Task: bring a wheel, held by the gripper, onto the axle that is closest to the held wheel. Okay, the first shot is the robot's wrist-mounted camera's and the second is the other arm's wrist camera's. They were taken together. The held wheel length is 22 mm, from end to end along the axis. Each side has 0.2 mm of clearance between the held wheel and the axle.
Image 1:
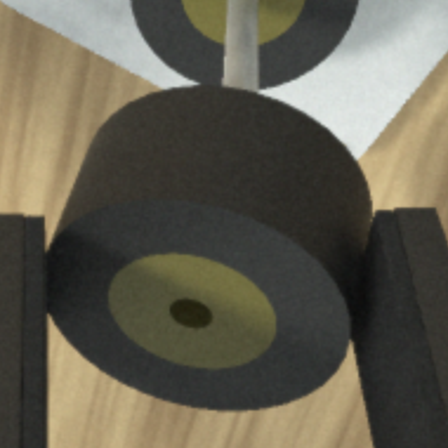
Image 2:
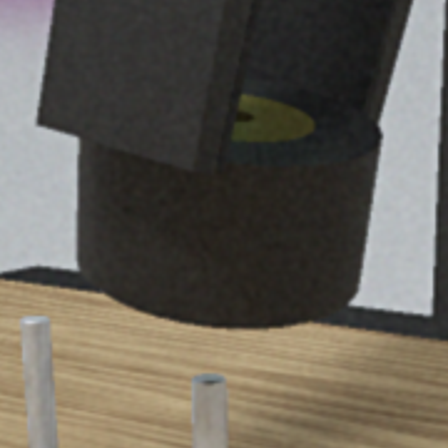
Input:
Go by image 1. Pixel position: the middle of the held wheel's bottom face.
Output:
(225, 195)

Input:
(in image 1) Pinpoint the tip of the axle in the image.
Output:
(239, 119)

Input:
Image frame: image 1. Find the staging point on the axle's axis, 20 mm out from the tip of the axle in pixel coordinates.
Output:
(236, 195)

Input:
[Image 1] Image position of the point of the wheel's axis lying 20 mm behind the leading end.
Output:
(193, 304)

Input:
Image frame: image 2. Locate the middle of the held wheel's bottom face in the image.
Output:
(219, 270)

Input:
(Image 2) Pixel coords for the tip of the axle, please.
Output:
(208, 377)

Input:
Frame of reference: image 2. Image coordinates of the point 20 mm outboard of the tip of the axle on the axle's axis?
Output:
(205, 238)

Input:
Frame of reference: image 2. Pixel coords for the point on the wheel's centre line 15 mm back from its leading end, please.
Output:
(229, 164)

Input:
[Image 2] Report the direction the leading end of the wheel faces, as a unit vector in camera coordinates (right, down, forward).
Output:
[-0.13, 0.84, 0.52]

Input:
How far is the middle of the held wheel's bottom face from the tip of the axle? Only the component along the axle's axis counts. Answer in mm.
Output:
16 mm

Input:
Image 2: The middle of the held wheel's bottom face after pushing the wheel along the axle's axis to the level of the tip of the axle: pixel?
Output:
(221, 381)

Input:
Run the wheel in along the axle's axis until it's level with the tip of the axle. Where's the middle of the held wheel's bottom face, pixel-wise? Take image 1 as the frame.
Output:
(227, 135)

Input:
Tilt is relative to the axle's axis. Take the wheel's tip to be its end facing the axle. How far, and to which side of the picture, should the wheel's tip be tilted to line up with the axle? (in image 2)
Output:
5.6° to the right

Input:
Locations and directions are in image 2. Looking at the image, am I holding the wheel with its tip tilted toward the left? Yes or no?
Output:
Yes

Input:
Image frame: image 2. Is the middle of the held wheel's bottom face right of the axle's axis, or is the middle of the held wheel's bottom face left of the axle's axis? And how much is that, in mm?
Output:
Right, 2 mm

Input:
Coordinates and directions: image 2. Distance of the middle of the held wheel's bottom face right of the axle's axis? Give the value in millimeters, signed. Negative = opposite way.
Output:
2

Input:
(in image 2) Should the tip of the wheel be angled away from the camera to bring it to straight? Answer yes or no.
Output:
no

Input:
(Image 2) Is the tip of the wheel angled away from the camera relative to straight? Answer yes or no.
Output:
yes

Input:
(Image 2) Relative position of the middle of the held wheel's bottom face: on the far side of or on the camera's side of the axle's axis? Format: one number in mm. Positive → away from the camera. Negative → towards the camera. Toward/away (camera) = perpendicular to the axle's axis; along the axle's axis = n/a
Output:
-3
